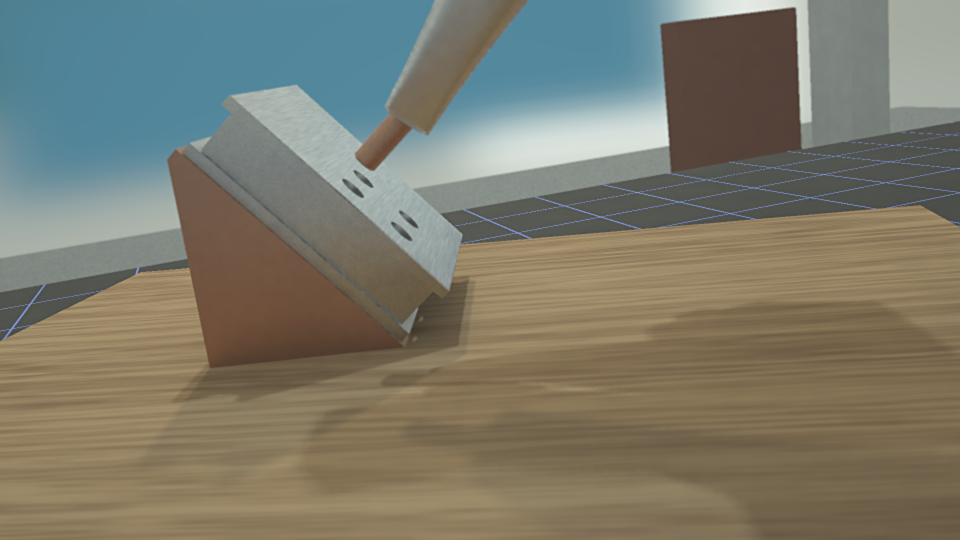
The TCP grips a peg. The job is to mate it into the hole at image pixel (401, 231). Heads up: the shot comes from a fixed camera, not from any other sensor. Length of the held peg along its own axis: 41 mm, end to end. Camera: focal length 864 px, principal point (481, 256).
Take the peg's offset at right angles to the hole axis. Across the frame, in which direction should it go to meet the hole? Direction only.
right

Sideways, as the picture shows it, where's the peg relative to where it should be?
Too far left

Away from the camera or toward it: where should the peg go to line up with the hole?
Away from it
